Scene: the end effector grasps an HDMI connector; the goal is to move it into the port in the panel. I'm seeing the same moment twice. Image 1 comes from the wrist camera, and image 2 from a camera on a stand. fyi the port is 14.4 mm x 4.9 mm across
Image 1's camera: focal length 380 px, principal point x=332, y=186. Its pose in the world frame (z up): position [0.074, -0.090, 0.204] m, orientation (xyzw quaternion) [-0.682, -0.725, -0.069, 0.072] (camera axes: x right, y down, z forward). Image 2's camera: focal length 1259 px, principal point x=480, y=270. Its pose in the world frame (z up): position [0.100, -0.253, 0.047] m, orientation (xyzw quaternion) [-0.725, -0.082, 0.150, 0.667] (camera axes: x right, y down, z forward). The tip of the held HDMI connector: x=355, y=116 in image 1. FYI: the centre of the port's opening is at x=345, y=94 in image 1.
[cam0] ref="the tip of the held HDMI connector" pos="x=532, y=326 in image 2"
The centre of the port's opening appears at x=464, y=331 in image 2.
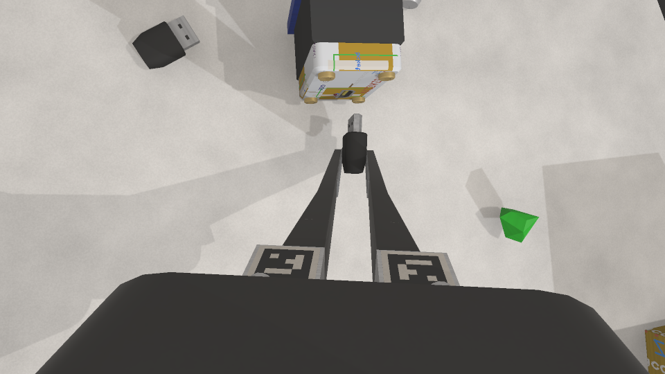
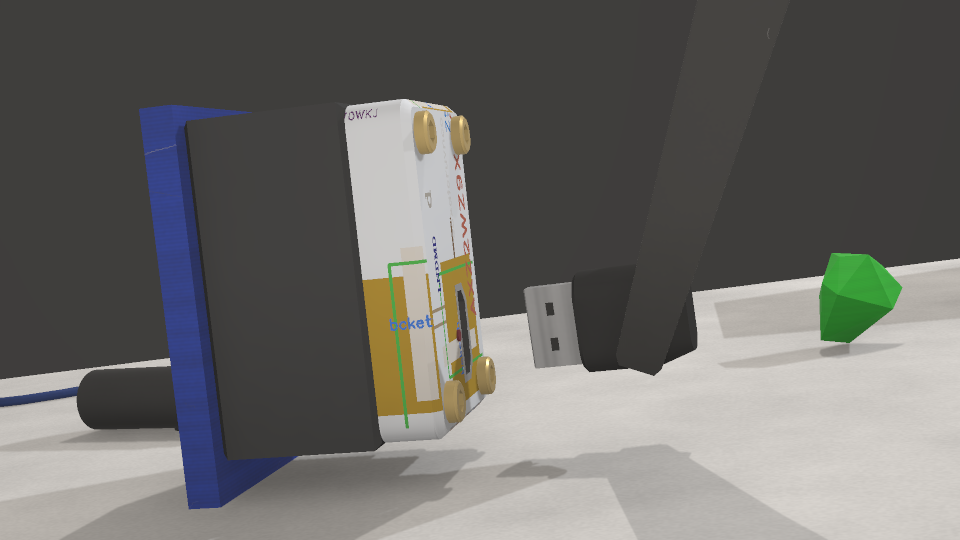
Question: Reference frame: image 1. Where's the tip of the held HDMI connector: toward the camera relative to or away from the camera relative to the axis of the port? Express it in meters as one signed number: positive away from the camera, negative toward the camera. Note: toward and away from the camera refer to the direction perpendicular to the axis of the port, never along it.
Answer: 0.0018
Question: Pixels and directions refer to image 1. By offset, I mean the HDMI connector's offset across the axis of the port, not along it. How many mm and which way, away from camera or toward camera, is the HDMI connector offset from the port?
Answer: 1.8 mm away from the camera.
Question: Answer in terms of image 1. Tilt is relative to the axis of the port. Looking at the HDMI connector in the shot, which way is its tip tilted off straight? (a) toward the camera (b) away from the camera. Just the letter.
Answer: b
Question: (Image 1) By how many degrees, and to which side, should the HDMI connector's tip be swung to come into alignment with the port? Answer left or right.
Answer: 5 degrees, left
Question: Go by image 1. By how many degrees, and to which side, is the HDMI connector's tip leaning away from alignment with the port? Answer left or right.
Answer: 5 degrees, right
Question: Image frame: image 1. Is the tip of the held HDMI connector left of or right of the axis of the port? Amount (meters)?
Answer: 0.0041 m right
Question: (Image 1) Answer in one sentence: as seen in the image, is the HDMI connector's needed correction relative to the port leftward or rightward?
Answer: Its needed correction is leftward.
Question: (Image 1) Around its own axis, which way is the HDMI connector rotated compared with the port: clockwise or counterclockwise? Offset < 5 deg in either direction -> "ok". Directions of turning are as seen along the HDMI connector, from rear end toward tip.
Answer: ok
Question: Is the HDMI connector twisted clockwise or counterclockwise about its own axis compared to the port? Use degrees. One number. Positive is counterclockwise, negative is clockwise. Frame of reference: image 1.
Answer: 2
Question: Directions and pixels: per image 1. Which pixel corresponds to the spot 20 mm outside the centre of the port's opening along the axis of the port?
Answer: x=348, y=134
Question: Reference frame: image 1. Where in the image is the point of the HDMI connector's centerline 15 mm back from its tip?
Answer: x=354, y=146
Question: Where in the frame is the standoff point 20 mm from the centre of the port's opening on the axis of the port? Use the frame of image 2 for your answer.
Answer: x=578, y=321
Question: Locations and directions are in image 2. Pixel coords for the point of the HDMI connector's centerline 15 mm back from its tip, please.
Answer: x=615, y=318
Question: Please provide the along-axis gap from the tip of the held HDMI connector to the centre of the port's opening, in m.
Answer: 0.0111
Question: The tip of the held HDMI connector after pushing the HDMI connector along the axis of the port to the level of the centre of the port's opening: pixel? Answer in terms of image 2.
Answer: x=470, y=331
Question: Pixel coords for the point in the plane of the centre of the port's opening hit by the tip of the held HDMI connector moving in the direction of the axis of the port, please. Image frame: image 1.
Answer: x=354, y=94
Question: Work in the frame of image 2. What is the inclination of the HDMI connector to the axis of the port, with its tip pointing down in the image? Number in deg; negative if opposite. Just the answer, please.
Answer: 1
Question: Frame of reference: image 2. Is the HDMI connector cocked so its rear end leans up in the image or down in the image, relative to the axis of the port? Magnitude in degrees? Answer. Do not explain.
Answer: 1 deg up
